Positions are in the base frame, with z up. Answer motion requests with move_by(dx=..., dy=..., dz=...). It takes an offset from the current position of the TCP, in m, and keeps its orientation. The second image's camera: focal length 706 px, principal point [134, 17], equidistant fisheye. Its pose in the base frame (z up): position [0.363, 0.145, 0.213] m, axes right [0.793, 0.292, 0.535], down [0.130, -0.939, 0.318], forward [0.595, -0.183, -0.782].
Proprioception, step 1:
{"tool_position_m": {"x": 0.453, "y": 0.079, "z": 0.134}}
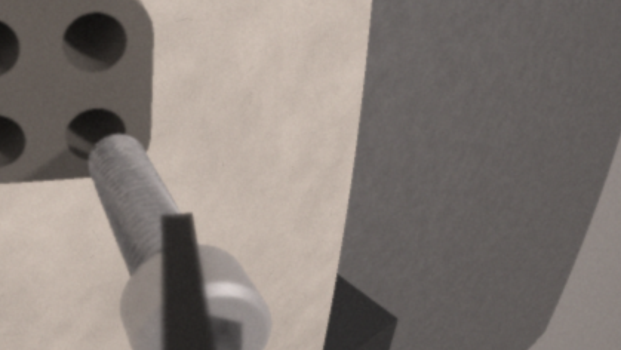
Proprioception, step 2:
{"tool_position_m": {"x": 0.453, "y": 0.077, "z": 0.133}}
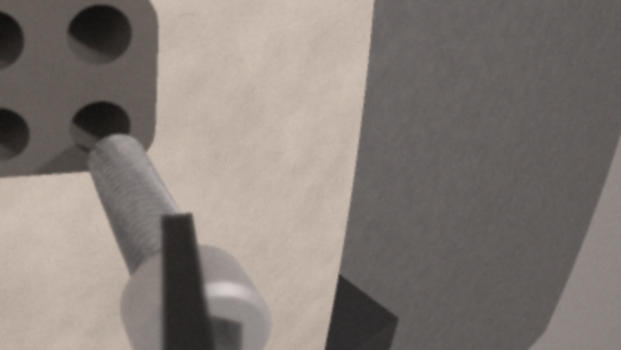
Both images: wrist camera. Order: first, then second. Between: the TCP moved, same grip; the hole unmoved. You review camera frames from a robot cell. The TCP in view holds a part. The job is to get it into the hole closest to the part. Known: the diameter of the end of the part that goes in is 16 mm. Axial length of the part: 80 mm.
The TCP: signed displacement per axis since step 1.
{"x": 0.000, "y": -0.002, "z": -0.001}
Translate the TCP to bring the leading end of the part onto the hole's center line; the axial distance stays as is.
move_by(dx=-0.004, dy=0.004, dz=-0.001)
